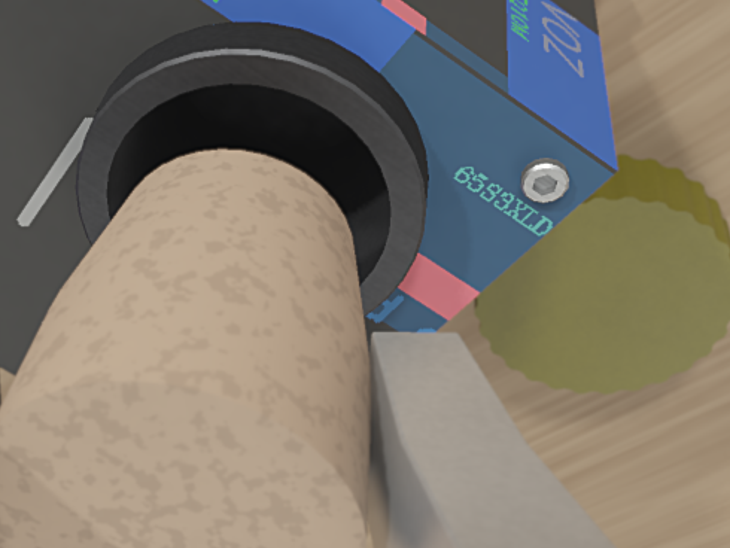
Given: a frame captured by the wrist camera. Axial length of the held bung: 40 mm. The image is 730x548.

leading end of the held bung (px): [234, 252]
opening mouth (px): [245, 212]
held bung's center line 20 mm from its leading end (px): [203, 375]
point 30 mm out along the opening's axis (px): [201, 386]
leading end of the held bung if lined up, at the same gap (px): [232, 266]
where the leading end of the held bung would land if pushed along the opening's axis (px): [248, 198]
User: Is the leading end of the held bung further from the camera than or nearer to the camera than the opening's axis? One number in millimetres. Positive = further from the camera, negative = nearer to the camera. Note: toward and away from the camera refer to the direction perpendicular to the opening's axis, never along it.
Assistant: -2
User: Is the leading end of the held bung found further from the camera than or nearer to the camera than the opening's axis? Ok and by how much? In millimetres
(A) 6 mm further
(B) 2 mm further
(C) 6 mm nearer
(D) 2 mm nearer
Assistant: D
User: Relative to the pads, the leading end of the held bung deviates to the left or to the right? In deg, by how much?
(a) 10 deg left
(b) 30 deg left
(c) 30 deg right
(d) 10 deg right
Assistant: d
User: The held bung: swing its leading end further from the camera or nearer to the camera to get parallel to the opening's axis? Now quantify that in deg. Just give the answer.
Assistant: 0 deg
